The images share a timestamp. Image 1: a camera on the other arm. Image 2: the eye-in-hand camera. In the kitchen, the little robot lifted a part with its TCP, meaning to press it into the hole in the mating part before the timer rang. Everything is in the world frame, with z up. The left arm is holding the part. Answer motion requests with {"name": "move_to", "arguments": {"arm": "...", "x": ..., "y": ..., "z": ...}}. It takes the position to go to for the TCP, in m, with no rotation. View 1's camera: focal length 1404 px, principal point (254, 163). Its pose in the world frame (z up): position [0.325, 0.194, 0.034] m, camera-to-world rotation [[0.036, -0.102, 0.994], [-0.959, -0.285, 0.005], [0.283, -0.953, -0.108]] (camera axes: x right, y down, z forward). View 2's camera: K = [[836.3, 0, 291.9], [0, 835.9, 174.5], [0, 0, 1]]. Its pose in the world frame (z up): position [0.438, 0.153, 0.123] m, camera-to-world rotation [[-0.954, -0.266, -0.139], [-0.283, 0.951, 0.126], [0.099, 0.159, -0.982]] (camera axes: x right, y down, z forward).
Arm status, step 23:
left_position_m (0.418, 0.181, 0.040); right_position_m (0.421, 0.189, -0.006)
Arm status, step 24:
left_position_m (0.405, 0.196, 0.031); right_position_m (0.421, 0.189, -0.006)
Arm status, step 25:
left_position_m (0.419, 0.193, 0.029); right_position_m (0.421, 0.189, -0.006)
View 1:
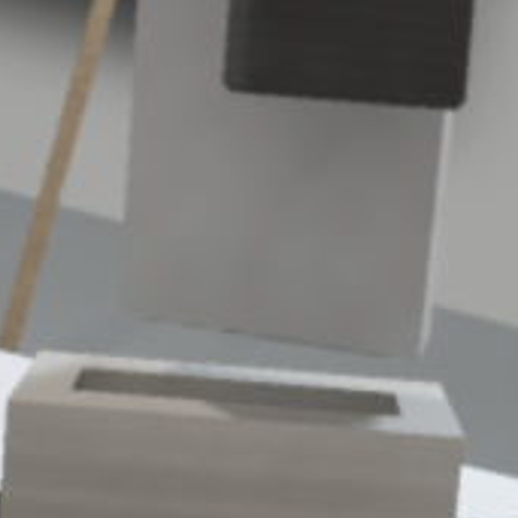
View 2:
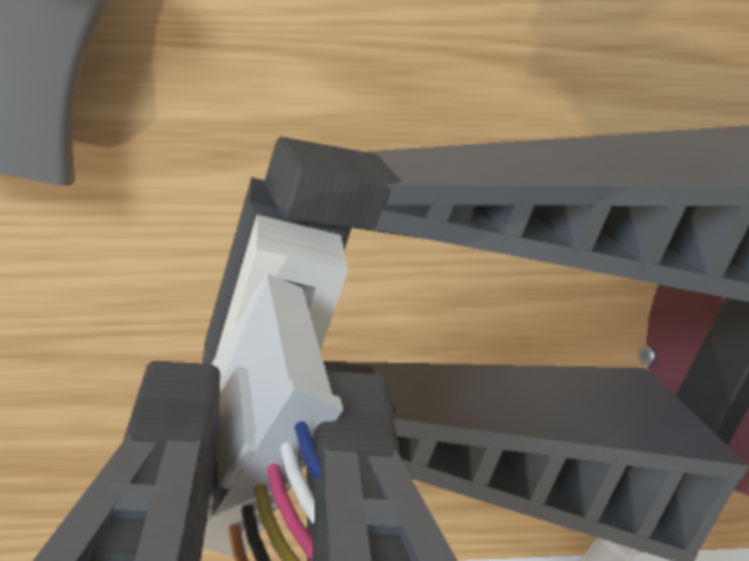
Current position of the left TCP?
(0.419, 0.193, 0.029)
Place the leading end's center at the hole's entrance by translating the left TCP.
{"name": "move_to", "arguments": {"arm": "left", "x": 0.414, "y": 0.194, "z": 0.025}}
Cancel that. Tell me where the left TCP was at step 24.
(0.405, 0.196, 0.031)
